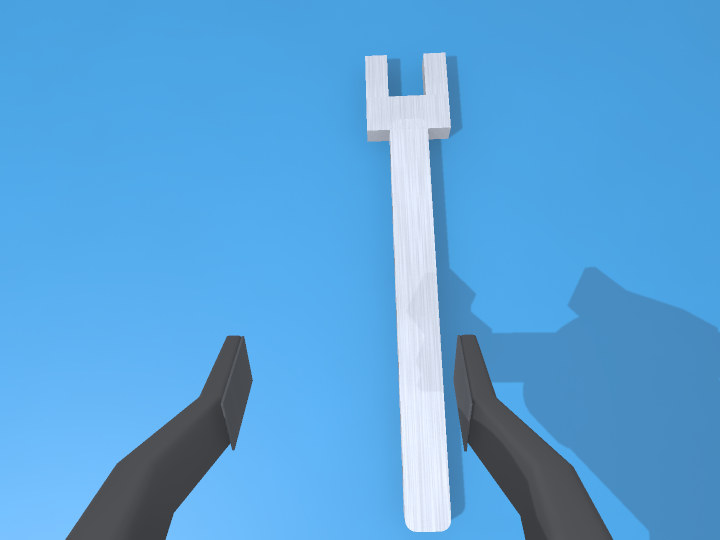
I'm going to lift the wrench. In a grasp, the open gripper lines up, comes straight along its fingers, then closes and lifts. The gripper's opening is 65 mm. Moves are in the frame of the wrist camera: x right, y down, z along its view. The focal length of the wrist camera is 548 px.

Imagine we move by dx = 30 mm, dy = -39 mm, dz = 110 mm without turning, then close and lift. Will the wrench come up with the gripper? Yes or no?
Yes

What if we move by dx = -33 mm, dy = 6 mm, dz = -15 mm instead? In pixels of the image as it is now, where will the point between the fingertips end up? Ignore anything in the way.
(236, 387)

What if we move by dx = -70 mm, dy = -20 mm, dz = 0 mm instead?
(128, 296)
